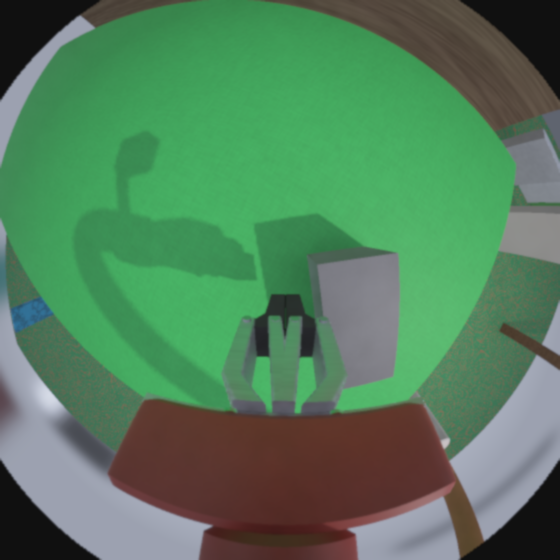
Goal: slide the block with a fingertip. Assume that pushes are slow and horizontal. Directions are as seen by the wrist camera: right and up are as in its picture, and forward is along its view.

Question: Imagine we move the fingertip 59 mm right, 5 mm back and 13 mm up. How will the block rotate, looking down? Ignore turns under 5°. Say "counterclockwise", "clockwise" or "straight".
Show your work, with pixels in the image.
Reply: The push goes from (285, 308) to (367, 289).
In the image, it goes mostly right.
The center of mass is at (351, 314). Projected to the push's height, it's at (358, 323).
The push's line passes above the center of mass.
Pushing right, above the center of mass, turns it clockwise.
Answer: clockwise
